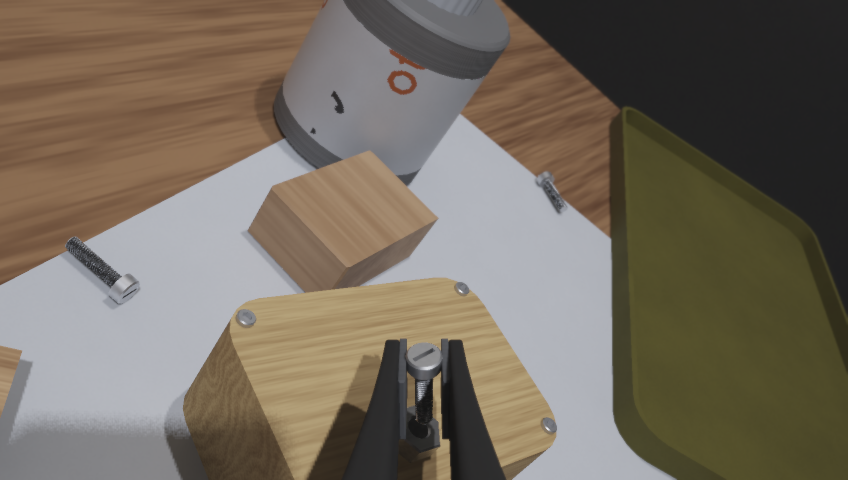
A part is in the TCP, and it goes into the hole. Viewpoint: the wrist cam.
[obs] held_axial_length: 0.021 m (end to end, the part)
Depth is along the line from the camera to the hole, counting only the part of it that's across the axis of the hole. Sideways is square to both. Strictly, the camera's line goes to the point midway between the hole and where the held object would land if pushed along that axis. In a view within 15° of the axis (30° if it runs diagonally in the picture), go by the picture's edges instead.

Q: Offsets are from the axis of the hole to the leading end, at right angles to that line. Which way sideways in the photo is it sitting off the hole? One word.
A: left
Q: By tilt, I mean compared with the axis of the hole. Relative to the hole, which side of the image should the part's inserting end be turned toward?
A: Left
